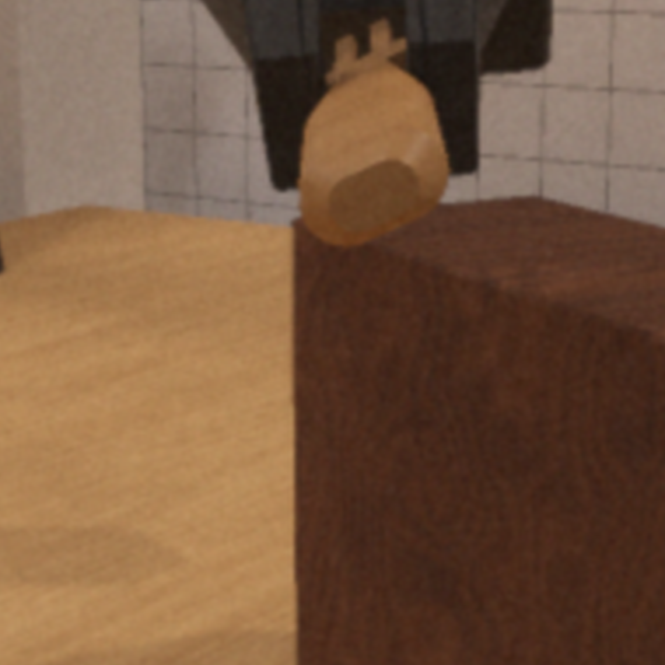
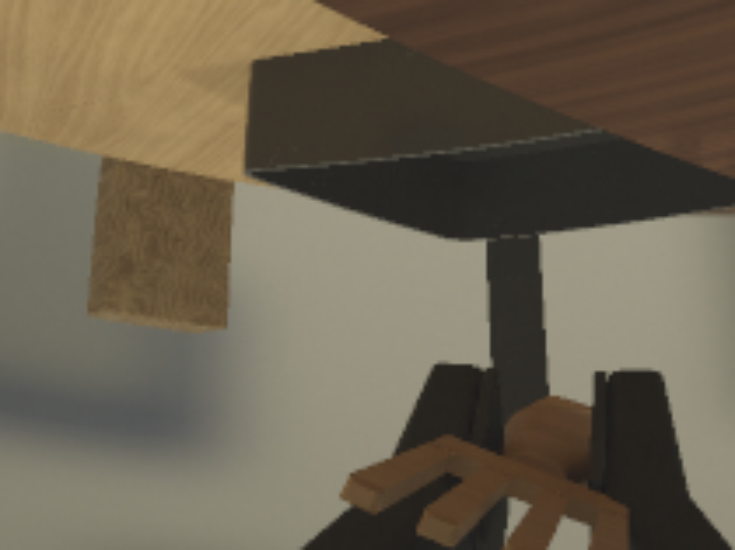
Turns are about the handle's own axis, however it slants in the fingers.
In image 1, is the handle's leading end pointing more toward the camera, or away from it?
toward
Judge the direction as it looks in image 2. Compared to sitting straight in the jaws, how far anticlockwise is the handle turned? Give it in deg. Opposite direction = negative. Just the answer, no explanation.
-20
